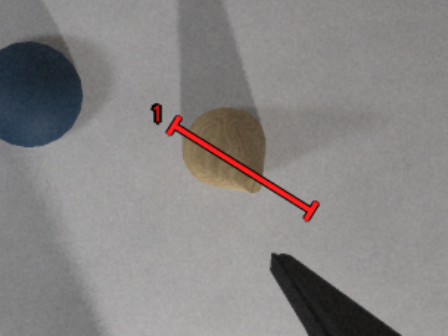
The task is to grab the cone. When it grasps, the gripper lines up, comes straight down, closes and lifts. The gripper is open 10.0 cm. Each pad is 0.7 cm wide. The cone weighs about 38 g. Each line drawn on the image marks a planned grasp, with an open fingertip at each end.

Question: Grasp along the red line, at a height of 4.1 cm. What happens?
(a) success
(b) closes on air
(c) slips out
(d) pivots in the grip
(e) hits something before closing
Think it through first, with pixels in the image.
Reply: Open fingertips: (174, 125) and (311, 211)
Way in: clear.
The fingers overlap it by 2.1 cm from their tips.
Width at the pads: 2.4 cm
Once gripped, the pads press on it about 20° from head-on.
Weight: about 38 g
Center of mass: (231, 157), 0.1 cm horizontally from the middle of where it's gripped
The pads can hold that.
Answer: a
